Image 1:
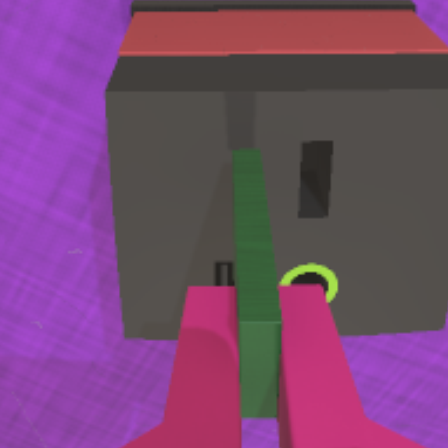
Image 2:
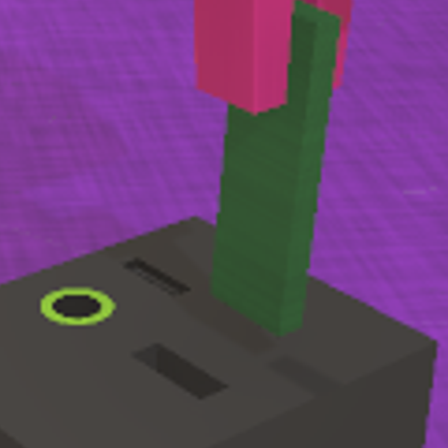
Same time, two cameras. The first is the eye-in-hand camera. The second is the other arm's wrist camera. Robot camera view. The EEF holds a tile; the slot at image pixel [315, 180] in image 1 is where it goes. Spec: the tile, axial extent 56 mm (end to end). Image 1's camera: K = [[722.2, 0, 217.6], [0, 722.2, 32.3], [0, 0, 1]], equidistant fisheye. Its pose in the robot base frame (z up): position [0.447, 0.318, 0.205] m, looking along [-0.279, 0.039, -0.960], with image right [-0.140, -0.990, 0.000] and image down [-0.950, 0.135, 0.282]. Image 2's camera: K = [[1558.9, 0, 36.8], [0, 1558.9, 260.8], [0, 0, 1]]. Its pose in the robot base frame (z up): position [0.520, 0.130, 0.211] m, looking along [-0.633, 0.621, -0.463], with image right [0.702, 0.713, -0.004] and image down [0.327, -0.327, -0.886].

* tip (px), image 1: (246, 188)
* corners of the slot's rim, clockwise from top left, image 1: (301, 141), (333, 140), (328, 217), (298, 218)
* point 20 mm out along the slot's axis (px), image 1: (328, 230)
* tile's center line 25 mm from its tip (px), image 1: (250, 253)
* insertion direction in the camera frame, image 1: [0.00, -0.28, 0.96]
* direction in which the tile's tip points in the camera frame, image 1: [0.00, -0.24, 0.97]
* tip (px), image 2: (254, 311)
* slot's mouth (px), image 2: (178, 370)
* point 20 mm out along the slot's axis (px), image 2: (183, 267)
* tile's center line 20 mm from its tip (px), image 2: (266, 209)
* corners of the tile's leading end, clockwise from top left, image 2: (209, 294), (232, 286), (301, 328), (278, 338)
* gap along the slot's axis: 7.7 mm
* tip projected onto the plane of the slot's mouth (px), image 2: (252, 349)
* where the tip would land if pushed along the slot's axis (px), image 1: (244, 171)
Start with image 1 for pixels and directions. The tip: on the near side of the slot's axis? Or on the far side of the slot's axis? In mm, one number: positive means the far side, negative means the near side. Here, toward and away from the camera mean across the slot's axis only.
-5.1
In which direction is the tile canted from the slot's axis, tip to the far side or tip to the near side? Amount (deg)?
far side, 3 degrees
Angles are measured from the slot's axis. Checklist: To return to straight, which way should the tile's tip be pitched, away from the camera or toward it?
The tip should be pitched 3° toward the camera.
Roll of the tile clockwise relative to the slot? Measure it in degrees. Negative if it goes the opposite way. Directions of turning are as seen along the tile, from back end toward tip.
0
